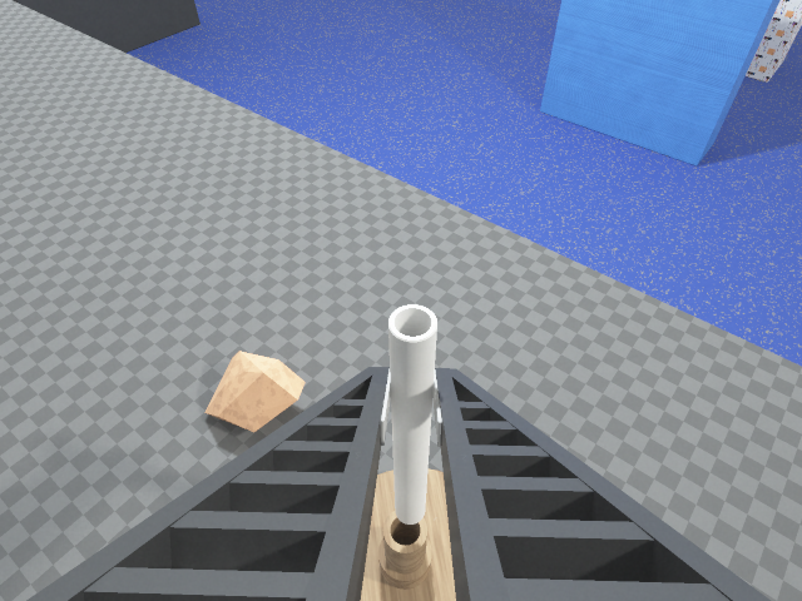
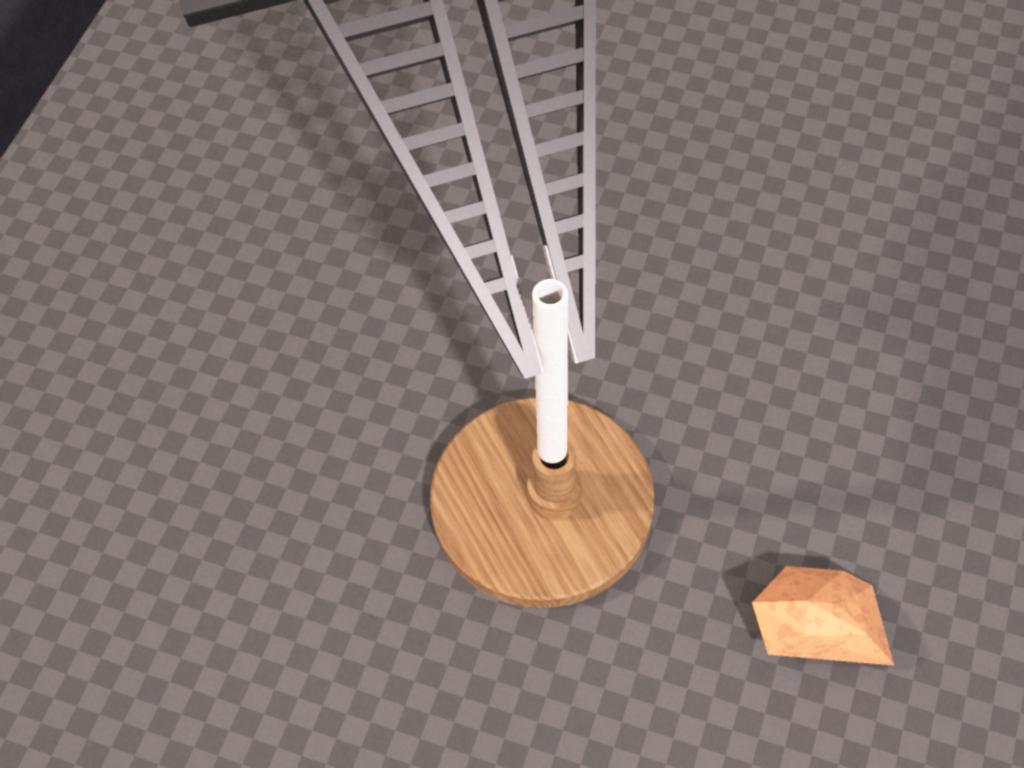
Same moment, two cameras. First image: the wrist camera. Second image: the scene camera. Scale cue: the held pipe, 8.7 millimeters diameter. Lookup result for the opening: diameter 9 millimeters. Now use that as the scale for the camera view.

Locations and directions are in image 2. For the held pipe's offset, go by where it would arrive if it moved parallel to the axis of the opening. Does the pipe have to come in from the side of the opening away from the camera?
No

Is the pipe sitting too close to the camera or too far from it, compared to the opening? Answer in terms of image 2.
Too close

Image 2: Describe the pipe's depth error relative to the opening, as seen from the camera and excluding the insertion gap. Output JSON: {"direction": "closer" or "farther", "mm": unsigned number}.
{"direction": "closer", "mm": 2.7}
